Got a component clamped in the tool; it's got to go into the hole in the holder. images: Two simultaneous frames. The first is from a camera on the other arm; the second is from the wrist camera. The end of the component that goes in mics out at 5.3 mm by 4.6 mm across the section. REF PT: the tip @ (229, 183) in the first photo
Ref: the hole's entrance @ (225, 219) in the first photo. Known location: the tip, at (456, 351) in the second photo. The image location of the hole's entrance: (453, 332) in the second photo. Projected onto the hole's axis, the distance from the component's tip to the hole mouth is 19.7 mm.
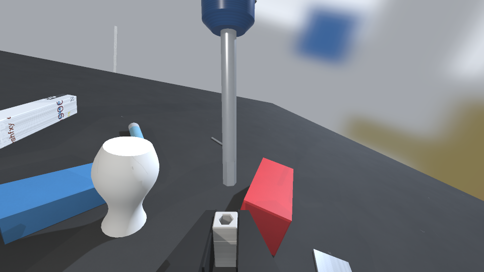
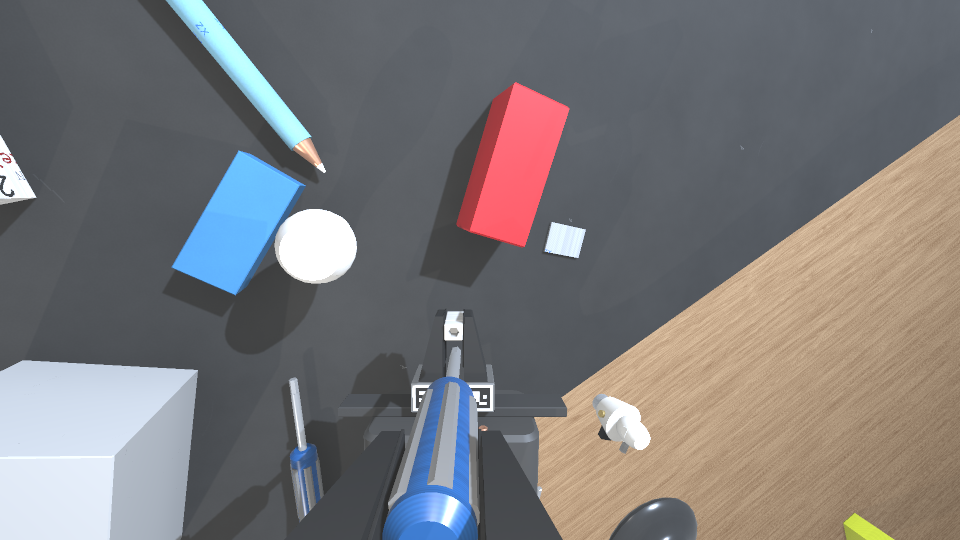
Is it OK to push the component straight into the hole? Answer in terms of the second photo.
No. Swing the component's tail end 8 deg farther from the camera, pivoting on its tip. Turn it 12 deg clockwise, as seen from its tail end. Move the component 3 mm left and 2 mm closer to the camera. Then push it straight in.
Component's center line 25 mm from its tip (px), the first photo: (229, 121)
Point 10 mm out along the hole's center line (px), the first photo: (224, 200)
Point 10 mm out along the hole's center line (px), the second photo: (452, 339)
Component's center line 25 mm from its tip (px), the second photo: (453, 368)
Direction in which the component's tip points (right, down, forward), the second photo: [-0.03, -0.06, 1.00]
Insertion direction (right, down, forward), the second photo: [-0.02, -0.20, 0.98]
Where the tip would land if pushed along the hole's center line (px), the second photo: (457, 336)
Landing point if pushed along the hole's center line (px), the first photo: (230, 222)

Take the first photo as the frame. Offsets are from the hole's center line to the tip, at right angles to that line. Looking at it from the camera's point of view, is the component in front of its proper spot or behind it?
front

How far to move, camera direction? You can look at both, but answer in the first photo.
2 mm away from the camera.

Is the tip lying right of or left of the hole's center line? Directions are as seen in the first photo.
Right
